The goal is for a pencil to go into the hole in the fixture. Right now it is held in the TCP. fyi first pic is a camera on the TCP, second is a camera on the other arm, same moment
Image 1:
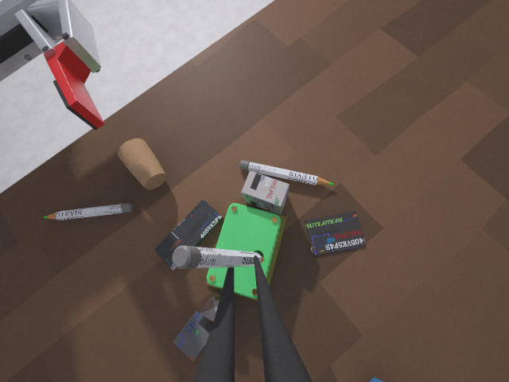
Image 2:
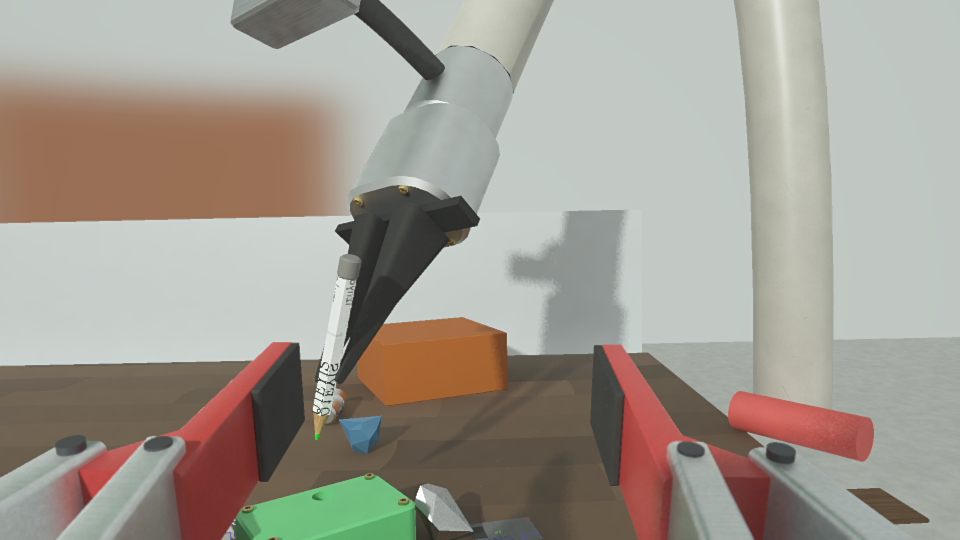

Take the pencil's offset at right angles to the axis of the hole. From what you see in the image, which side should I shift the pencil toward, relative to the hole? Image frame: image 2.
The right
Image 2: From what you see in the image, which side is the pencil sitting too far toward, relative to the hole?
The left
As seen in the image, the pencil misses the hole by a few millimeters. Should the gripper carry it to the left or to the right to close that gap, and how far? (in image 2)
To the right, 1.7 mm
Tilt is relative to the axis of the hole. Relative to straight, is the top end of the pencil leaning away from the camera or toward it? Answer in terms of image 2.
It leans 16 degrees toward the camera.
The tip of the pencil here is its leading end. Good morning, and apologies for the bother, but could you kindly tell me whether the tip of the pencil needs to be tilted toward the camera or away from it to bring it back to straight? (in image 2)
Toward
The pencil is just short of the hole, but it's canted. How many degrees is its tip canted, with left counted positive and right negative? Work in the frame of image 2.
+11°
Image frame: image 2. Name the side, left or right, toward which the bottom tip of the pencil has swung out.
left
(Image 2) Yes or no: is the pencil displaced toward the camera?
No
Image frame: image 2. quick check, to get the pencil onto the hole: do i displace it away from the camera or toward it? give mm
toward the camera, 7.0 mm
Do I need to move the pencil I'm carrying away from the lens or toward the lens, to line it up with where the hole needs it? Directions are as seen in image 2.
I need to move it toward the lens.
